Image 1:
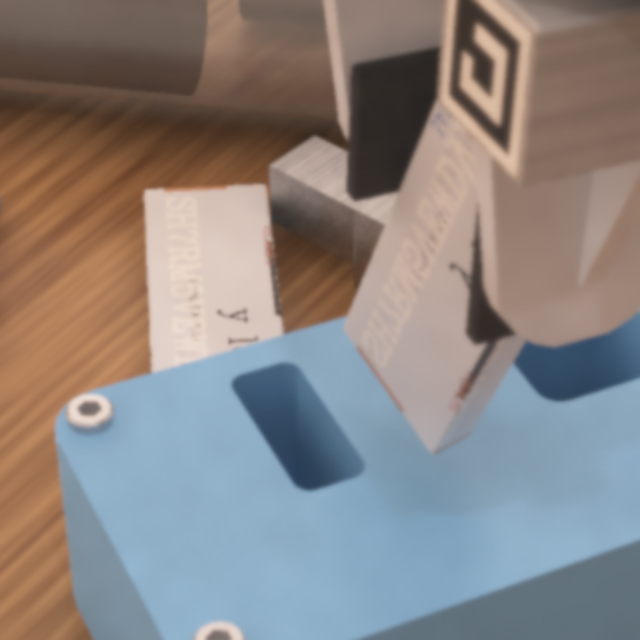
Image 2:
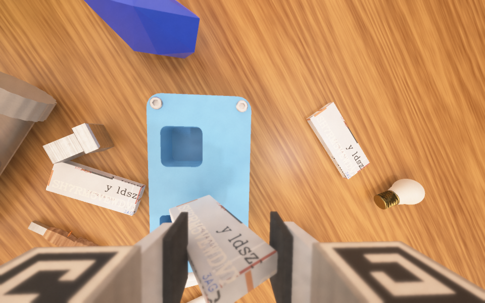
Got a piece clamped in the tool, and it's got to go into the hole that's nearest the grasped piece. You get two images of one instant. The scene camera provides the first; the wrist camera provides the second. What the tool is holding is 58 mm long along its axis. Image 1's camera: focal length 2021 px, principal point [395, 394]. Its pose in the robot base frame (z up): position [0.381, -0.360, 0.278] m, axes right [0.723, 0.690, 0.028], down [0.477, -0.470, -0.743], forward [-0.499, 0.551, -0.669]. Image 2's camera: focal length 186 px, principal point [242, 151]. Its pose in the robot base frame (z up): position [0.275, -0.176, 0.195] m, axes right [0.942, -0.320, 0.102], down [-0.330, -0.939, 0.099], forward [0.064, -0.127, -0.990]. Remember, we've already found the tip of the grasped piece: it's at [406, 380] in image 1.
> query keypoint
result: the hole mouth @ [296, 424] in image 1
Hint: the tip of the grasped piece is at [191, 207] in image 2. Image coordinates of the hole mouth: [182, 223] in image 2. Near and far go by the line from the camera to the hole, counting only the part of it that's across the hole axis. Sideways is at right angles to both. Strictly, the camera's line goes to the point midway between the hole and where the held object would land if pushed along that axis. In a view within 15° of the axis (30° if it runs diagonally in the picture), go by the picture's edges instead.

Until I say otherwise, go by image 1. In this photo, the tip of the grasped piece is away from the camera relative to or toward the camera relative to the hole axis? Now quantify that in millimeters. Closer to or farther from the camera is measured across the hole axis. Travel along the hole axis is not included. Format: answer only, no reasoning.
Toward, 0.1 mm
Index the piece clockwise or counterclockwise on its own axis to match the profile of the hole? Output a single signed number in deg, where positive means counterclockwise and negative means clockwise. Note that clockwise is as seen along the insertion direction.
-11
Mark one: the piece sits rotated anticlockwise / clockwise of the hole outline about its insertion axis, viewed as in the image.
anticlockwise
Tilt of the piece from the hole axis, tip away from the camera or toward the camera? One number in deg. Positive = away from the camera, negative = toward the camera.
+22
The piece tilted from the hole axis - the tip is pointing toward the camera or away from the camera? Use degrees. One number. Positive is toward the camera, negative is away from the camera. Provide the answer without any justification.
-22
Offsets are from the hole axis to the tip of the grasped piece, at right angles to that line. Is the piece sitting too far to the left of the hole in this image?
No
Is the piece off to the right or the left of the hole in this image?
The right
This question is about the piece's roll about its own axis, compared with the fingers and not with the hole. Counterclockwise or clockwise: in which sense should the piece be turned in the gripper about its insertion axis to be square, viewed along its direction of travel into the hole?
Clockwise
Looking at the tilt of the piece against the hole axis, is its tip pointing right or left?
Left
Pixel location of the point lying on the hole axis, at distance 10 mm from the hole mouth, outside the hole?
[296, 369]
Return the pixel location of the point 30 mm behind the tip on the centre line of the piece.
[459, 273]
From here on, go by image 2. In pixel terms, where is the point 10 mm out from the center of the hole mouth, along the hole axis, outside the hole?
[178, 232]
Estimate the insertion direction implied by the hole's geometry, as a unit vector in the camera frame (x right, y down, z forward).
[-0.10, -0.10, 0.99]
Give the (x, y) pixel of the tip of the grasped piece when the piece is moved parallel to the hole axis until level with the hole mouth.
[193, 201]
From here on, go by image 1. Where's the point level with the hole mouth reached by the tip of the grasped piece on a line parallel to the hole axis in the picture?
[404, 426]
